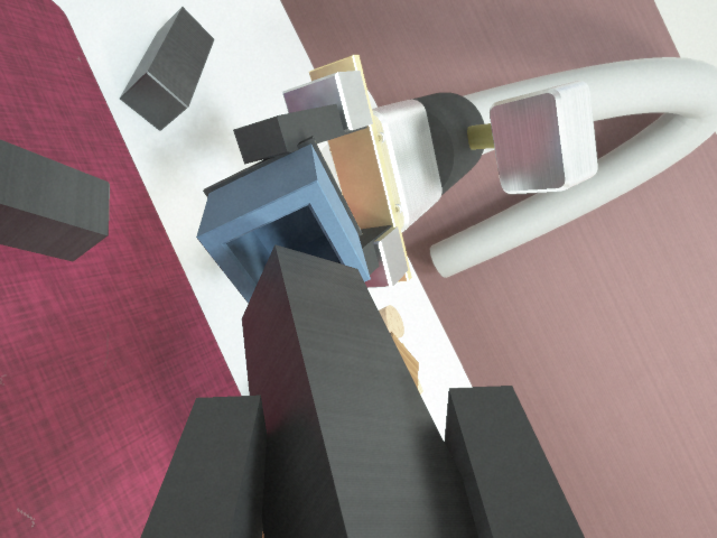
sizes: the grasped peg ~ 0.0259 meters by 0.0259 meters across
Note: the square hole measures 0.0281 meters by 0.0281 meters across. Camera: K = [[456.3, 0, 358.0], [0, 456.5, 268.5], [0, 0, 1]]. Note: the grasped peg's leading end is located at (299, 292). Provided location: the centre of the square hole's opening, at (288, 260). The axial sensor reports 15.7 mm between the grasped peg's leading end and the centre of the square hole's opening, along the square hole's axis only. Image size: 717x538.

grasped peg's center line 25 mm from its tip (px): (316, 349)
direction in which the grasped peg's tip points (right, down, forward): [-0.27, -0.54, 0.80]
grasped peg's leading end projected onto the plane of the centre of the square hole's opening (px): (297, 262)
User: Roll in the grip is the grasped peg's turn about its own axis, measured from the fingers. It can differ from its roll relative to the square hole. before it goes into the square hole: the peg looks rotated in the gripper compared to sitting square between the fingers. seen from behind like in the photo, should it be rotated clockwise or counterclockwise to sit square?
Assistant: counterclockwise
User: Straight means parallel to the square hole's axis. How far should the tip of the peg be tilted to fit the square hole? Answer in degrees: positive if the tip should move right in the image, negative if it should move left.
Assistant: +7°
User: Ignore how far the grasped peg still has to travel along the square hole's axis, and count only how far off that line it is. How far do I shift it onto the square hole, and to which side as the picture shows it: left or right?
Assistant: 2.8 mm to the left
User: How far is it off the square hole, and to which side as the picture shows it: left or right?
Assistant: 2.8 mm to the right
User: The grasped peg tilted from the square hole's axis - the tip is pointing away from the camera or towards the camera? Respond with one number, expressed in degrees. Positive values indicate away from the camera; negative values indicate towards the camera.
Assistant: 1
